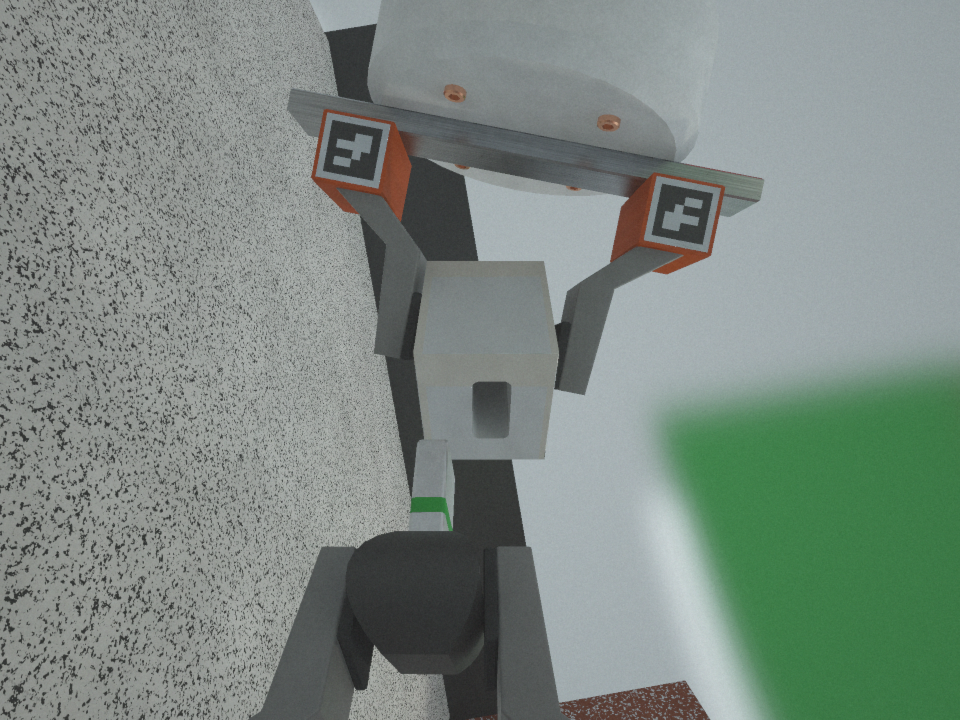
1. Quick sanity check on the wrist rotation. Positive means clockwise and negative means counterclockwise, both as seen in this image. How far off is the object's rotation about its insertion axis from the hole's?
-2°
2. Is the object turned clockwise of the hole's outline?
No.
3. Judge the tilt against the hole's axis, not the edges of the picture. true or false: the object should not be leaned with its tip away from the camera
false
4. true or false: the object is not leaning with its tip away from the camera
true
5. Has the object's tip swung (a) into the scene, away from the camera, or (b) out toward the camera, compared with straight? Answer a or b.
b
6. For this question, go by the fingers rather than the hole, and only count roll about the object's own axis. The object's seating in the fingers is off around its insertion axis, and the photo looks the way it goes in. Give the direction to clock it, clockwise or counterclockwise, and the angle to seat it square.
clockwise, 2°
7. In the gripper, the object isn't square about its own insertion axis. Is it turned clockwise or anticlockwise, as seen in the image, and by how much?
anticlockwise, 2°
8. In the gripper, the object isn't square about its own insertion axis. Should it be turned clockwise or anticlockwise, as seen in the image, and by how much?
clockwise, 2°
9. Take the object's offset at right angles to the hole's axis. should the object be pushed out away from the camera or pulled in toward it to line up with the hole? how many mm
pulled in toward the camera, 4.2 mm
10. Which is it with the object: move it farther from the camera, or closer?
Move it closer to the camera, 4.2 mm.
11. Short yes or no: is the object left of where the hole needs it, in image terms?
Yes
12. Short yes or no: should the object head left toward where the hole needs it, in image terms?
No
